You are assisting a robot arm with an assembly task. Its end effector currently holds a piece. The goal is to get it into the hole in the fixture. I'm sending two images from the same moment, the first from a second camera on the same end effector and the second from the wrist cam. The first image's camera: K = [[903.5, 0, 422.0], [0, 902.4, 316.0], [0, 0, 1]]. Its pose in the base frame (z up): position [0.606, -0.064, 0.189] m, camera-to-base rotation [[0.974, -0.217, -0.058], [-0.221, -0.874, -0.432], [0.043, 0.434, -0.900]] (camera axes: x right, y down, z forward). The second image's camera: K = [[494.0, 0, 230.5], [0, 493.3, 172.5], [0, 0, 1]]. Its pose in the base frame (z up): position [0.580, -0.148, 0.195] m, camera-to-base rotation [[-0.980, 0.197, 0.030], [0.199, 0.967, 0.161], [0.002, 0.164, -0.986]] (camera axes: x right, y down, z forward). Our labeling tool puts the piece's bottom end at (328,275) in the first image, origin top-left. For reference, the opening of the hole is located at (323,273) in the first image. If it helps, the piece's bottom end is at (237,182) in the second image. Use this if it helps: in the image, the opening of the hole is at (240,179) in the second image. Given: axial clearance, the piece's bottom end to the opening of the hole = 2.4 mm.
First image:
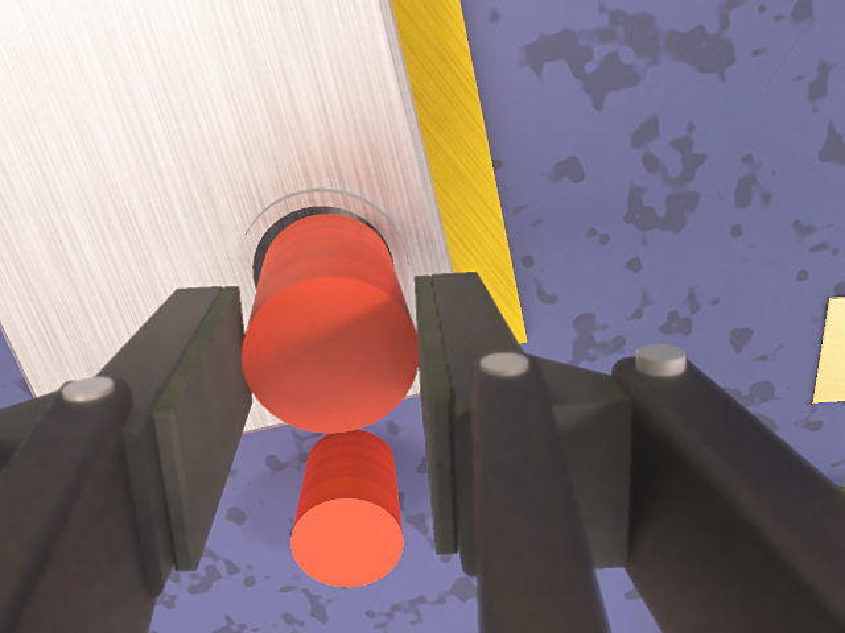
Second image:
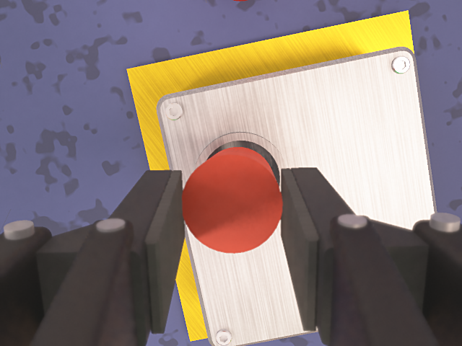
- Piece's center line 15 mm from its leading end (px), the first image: (329,313)
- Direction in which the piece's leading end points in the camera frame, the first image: [-0.11, -0.43, 0.90]
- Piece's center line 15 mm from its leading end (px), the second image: (235,192)
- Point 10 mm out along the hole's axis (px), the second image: (241,185)
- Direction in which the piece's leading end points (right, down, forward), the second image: [0.06, -0.16, 0.98]
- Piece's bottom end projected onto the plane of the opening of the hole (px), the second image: (237,181)
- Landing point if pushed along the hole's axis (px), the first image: (329,270)
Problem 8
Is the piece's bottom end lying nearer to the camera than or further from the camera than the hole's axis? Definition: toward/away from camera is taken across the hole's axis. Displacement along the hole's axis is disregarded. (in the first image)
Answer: Nearer
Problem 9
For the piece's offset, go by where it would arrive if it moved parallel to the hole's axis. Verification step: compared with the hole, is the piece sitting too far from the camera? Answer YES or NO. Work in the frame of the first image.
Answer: NO
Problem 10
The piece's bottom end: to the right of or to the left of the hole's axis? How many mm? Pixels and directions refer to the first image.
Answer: 1 mm right
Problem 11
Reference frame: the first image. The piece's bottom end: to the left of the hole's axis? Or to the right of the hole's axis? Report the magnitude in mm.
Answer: 1 mm right
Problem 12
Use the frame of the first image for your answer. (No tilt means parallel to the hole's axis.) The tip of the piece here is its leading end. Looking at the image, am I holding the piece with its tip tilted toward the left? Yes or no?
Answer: Yes
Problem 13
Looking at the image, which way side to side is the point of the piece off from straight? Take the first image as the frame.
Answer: Left
